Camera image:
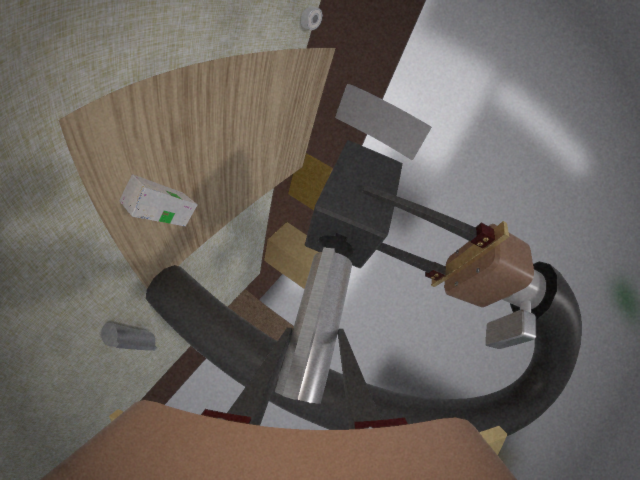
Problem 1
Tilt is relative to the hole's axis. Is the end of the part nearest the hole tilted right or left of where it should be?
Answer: left
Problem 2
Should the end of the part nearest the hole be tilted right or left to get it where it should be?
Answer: right
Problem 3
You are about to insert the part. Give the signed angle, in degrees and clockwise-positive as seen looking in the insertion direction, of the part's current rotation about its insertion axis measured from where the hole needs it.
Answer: -21°
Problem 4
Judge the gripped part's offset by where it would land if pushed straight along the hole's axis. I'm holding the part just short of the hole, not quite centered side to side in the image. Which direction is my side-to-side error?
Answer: Rightward.
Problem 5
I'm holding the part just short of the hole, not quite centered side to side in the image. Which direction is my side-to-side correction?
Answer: Leftward.
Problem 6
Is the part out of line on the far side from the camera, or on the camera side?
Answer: On the camera side, 7.9 mm.
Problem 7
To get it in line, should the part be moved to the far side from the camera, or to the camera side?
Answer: To the far side from the camera, 7.9 mm.
